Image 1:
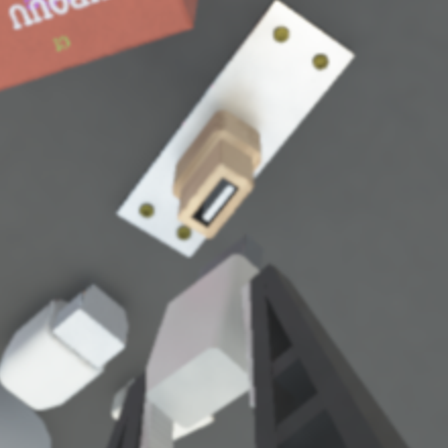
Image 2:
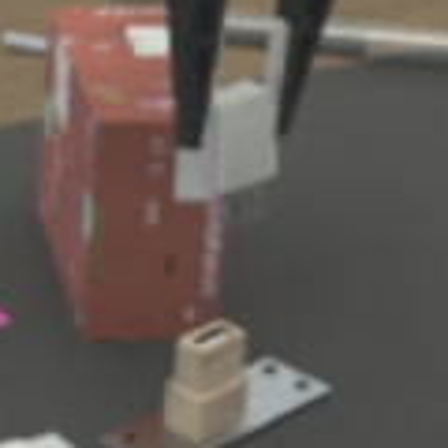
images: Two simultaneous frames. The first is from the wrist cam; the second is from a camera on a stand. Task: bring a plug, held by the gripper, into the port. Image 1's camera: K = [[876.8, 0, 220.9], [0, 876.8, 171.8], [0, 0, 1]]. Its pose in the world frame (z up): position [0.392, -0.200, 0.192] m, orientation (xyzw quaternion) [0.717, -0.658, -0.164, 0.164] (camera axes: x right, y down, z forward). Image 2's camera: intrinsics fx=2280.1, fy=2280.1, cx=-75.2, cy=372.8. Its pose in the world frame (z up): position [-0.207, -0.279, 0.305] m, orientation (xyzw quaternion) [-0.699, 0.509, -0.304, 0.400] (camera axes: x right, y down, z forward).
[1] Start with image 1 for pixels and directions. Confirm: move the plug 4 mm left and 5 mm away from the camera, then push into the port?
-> No. Swing the plug's rear end 7° right, pivoting on its leading end. Roll it 10° counterclockwise, as seen from its rear end. Then make that move, and guide it straight in.
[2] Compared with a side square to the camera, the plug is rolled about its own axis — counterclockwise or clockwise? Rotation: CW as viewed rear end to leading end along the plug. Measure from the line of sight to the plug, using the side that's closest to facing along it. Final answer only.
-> Clockwise
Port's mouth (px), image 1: [214, 202]
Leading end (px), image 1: [232, 259]
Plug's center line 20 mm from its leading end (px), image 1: [215, 327]
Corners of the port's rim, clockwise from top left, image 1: [222, 176], [240, 188], [207, 228], [189, 217]
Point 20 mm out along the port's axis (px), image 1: [212, 252]
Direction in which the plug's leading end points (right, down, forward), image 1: [0.15, -0.46, 0.88]
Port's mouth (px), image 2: [212, 335]
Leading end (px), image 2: [239, 222]
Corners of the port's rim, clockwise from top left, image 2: [189, 339], [221, 324], [235, 331], [203, 346]
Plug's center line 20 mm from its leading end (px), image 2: [236, 149]
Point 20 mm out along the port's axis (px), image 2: [218, 265]
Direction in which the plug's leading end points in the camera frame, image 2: [0.11, 0.87, 0.48]
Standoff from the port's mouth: 30 mm
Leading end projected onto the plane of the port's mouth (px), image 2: [229, 328]
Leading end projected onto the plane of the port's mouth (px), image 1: [233, 182]
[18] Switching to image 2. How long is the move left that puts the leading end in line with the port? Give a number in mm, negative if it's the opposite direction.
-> 4
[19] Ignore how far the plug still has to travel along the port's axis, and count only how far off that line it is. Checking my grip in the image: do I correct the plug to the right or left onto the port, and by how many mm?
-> Left, 4 mm
